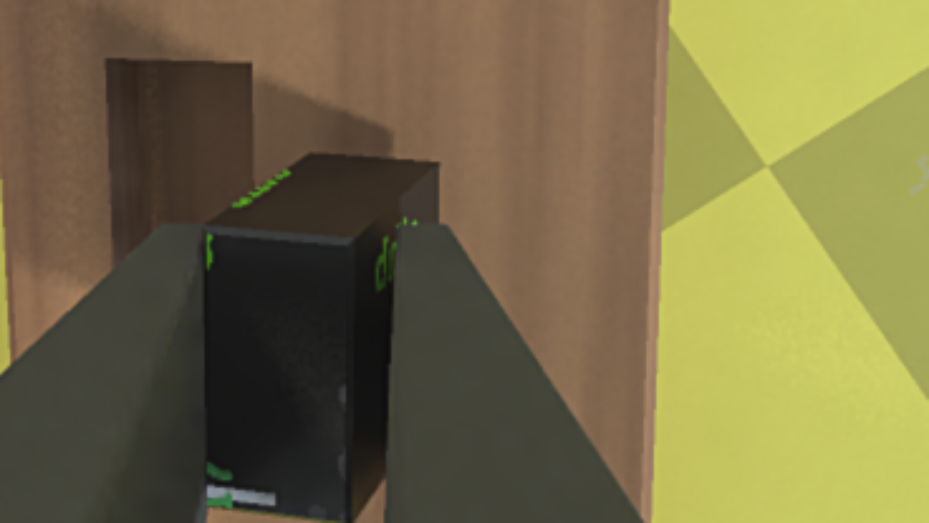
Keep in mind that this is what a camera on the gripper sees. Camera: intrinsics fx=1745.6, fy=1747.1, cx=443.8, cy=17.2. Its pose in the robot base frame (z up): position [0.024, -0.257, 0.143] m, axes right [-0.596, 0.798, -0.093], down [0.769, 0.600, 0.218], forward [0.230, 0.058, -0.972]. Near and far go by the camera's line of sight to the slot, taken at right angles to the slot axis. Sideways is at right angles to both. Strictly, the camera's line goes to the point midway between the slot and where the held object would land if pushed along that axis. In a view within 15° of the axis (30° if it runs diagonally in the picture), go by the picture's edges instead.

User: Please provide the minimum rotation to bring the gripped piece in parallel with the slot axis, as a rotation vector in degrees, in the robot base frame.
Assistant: [-9, -2, 0]

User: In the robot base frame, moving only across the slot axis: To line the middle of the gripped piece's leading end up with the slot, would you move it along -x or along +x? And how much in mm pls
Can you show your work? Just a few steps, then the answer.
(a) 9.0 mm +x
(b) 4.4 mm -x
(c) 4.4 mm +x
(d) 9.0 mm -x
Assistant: Move right ≈ -16.5 mm, along [-0.14, 0.99, 0.00]
Move to the far side ≈ 2.1 mm, along [0.99, 0.14, 0.00]
x: -16.5 × -0.14 + 2.1 × 0.99 = 4.4 mm
Answer: c

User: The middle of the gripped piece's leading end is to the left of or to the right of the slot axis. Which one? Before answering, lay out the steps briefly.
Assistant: Leading end at (374, 277), slot at (181, 187)
Gap along the axis ≈ 2.5 mm
Pushed straight in, it lands at (378, 266)
Its miss has a component of 210.5 px right
Scale that way ≈ 12.73 px/mm
Offset = 210.5 / 12.73 = 16.5 mm
Answer: Right

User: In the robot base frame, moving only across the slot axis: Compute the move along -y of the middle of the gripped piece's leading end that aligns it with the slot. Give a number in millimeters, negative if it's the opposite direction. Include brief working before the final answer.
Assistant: Move right ≈ -16.5 mm, along [-0.14, 0.99, 0.00]
Move to the far side ≈ 2.1 mm, along [0.99, 0.14, 0.00]
y: -16.5 × 0.99 + 2.1 × 0.14 = -16.0 mm
Answer: 16.0

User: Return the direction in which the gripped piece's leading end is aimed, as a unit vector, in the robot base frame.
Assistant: [-0.03, 0.16, -0.99]

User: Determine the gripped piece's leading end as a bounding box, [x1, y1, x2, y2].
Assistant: [315, 156, 435, 398]

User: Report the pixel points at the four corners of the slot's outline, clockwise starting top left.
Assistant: (104, 58), (252, 62), (256, 313), (114, 307)

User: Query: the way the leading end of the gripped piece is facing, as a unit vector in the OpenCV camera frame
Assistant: [0.24, -0.14, 0.96]

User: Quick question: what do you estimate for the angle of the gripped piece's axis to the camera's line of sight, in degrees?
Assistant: 23

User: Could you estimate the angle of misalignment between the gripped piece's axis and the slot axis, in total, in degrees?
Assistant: 10
